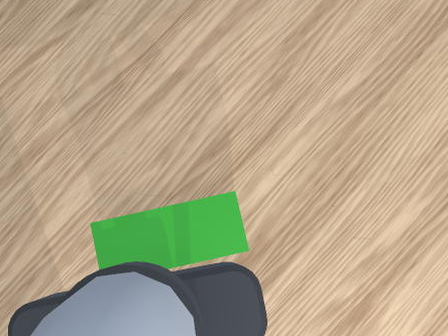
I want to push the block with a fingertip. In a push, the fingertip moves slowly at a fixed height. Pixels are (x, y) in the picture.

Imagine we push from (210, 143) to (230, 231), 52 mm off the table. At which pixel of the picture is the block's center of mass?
(171, 237)

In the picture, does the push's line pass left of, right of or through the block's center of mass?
Right of it

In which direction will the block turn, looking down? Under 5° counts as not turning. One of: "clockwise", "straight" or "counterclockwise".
clockwise
